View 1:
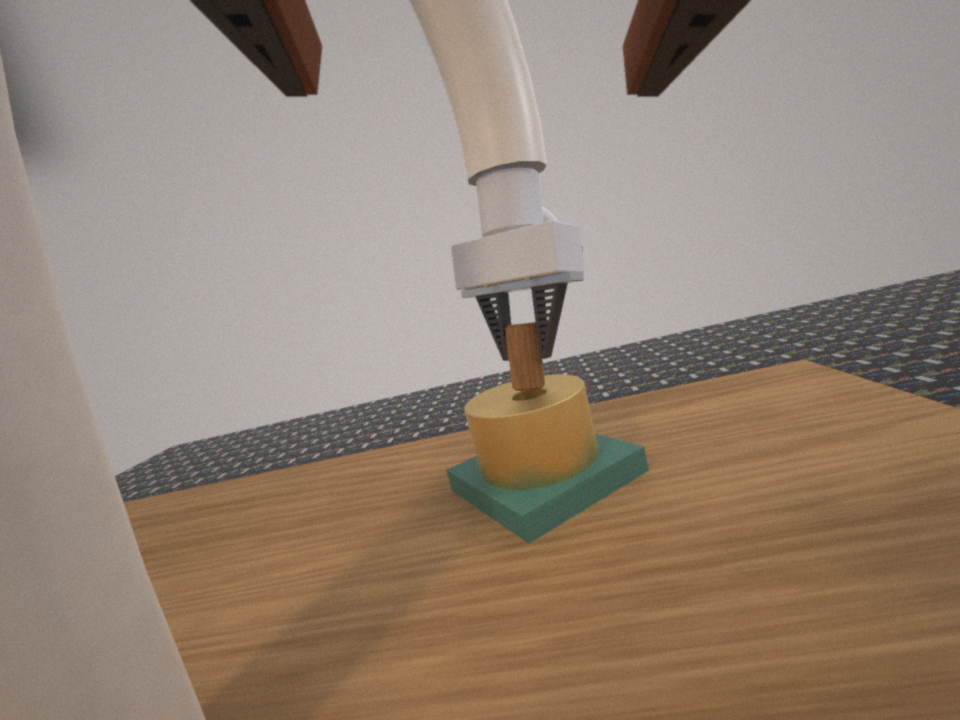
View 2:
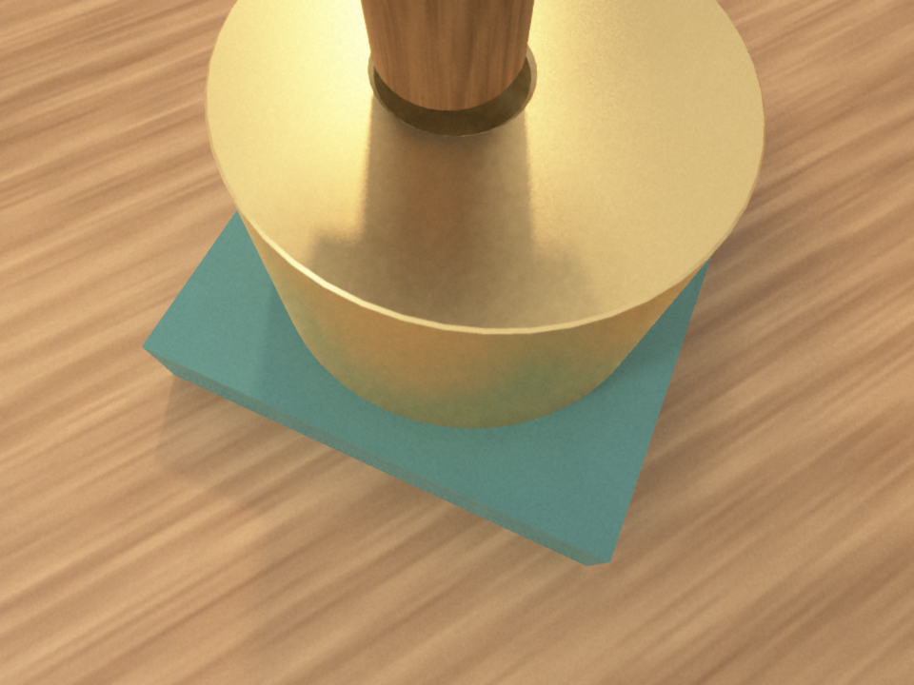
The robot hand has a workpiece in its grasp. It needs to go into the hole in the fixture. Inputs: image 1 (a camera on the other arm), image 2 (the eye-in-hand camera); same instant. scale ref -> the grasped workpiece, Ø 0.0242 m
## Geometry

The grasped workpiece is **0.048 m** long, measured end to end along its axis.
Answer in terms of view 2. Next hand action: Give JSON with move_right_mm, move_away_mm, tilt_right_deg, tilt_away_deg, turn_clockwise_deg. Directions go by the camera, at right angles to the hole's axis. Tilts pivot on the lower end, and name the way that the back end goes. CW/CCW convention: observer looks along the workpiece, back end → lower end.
{"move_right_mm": 0.8, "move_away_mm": 0.4, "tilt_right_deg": 2, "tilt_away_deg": 9, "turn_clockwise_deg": 0}
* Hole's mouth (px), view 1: (528, 394)
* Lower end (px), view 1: (528, 388)
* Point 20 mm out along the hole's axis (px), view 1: (522, 368)
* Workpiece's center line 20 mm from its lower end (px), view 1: (525, 361)
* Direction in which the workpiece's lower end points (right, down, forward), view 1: [0.12, 0.99, 0.09]
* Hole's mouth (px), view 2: (452, 68)
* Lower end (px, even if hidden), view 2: (448, 49)
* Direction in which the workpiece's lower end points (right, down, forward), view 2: [0.00, 0.23, 0.97]
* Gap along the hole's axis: 4.1 mm
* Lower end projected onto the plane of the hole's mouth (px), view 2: (447, 69)
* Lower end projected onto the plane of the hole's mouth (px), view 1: (530, 393)
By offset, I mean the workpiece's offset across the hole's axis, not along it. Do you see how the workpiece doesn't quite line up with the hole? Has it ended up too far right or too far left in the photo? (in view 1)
It's ended up too far right.
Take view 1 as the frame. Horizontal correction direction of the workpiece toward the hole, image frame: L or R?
L
